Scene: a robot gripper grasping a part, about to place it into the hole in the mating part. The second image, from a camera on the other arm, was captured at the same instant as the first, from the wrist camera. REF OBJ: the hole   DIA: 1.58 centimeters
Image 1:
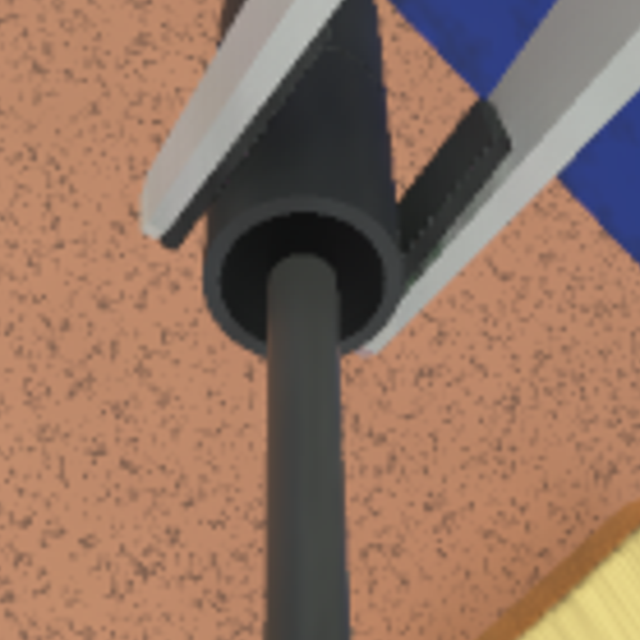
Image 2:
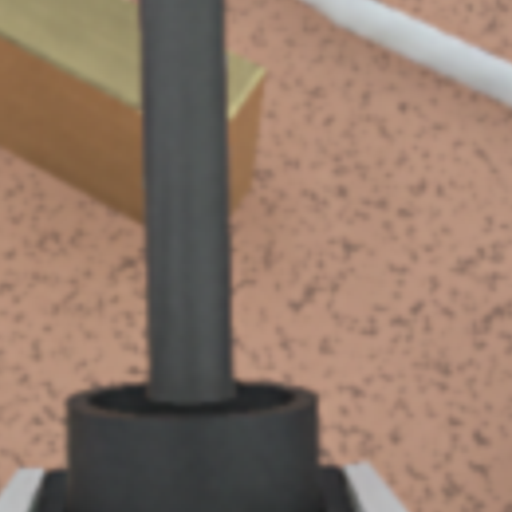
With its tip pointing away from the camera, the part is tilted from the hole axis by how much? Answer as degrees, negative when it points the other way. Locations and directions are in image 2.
0.0
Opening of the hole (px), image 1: (302, 282)
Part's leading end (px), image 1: (302, 283)
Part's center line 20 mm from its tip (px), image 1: (304, 412)
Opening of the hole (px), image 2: (191, 397)
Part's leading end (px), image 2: (191, 395)
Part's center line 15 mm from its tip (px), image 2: (186, 196)
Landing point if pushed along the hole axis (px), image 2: (191, 397)
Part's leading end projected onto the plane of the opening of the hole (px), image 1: (302, 282)
